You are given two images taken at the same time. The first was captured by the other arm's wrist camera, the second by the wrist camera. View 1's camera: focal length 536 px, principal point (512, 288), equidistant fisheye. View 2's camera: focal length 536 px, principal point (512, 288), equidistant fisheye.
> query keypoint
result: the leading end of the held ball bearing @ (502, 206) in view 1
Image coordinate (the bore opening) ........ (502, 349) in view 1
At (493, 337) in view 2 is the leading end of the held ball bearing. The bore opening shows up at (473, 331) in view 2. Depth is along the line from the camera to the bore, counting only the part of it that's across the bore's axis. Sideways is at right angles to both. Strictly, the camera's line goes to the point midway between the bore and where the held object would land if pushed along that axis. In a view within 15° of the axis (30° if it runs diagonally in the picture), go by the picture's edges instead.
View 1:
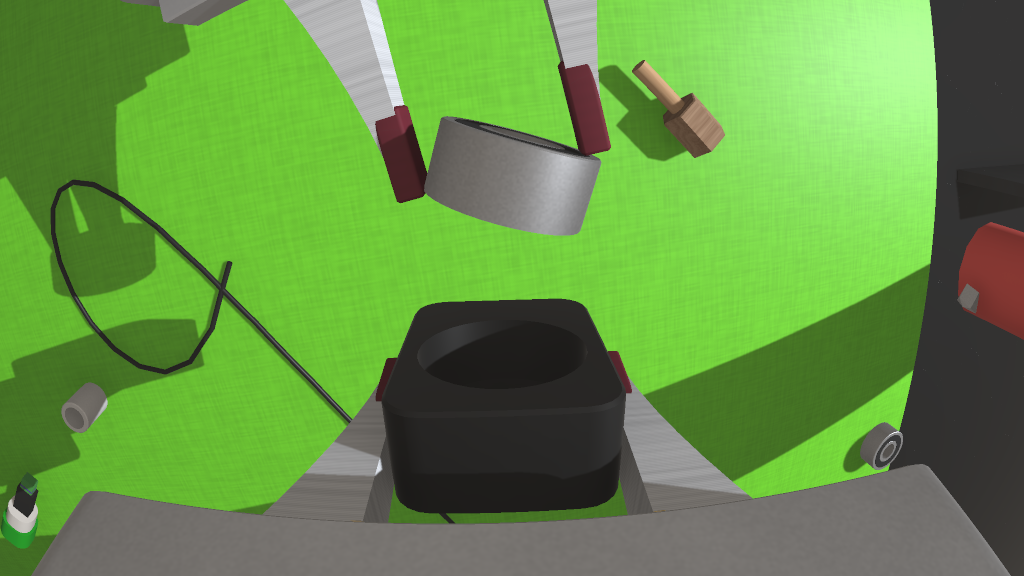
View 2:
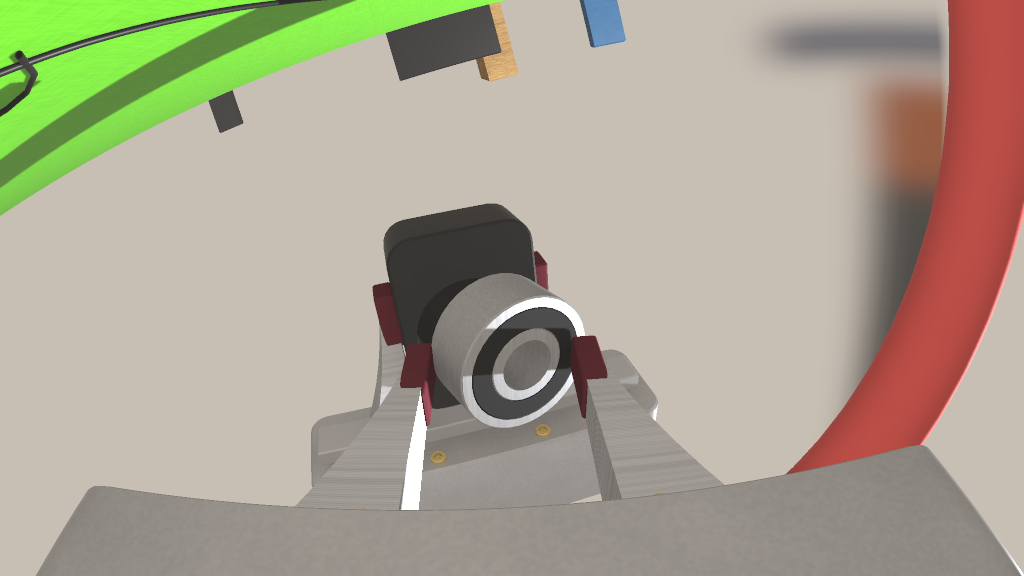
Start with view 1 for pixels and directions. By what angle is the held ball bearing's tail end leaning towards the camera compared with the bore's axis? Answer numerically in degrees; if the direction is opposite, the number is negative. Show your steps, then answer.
If it were straight, the held ball bearing would be seen about 82° from end-on
It's seen about 78° from end-on
Its tail end leans 82 - 78 = 4° closer to the camera, so its leading end points farther from the camera
Answer: 4

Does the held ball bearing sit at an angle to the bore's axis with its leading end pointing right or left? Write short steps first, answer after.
Leading end at (502, 206)
10 mm back along its center line: (517, 154)
If it were straight, that would be at (501, 152)
The difference has a component of 15.7 px right
At about 5.56 px/mm, that's 15.7 / 5.56 = 2.8 mm
Its tail end leans asin(2.8 / 10) = 16° that way, so its leading end points left
Answer: left

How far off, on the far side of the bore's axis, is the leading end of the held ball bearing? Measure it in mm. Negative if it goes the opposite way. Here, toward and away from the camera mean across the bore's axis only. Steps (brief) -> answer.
View 1: leading end at (502, 206), bore at (502, 349)
View 2: leading end at (493, 337), bore at (473, 331)
Let g be the gap along the axis, d the offset away from view 1's camera, and s the offset to the right in view 1
s ≈ 0.9 mm
In view 1 it looks 26.0 mm out along the axis: 0.92 g + 0.4 d = 26.0
In view 2 it looks 3.0 mm out along the axis: 0.48 g - 0.85 d + 0.21 s = 3.0
Solving: g = 23.8 mm, d = 10.2 mm
Answer: 10.2
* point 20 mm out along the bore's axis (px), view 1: (498, 238)
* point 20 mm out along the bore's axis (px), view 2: (491, 369)
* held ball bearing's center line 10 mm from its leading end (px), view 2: (518, 358)
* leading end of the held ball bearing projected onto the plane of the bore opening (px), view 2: (471, 296)
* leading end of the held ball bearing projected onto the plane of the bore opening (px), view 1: (506, 328)

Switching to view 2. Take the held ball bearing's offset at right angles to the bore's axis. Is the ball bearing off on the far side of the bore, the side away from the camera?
No

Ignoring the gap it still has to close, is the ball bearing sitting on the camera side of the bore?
Yes
